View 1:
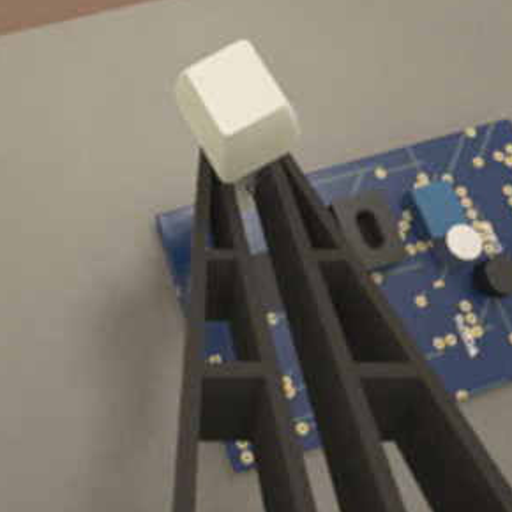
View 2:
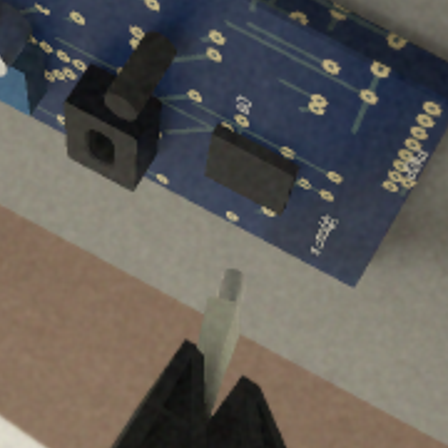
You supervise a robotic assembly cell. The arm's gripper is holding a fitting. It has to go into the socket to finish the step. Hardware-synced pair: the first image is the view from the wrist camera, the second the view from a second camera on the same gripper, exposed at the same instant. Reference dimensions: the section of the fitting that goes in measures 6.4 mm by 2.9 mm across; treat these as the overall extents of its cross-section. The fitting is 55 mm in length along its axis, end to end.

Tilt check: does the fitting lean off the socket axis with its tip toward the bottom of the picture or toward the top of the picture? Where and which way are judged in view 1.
up
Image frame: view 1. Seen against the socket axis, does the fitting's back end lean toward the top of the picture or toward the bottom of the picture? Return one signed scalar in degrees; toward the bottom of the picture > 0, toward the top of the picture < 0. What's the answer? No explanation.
4
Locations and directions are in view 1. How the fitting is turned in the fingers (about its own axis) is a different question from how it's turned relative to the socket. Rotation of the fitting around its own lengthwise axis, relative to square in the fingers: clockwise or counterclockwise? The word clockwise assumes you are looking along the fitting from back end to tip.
counterclockwise
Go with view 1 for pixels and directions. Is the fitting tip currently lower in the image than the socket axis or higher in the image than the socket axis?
higher
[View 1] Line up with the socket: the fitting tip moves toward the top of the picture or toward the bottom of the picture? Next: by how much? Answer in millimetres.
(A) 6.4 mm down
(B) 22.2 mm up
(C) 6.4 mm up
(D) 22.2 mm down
A
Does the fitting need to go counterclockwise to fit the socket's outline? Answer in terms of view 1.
No
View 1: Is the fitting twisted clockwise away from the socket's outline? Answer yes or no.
No
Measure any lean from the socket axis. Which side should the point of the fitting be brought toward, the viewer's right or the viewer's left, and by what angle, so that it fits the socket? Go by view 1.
The viewer's left, 12°
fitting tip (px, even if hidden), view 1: [238, 191]
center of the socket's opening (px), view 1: [370, 229]
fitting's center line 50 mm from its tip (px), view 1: [235, 100]
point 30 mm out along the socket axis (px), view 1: [448, 181]
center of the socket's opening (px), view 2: [100, 148]
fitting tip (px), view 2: [235, 279]
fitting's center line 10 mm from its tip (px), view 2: [215, 347]
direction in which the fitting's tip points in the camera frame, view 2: [0.27, -0.92, 0.27]
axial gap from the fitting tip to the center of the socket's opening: 1.3 mm
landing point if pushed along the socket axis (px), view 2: [239, 271]
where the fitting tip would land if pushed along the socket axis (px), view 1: [236, 193]
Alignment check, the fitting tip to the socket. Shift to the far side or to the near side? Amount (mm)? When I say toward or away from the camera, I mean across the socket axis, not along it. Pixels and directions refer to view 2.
near side, 8.7 mm
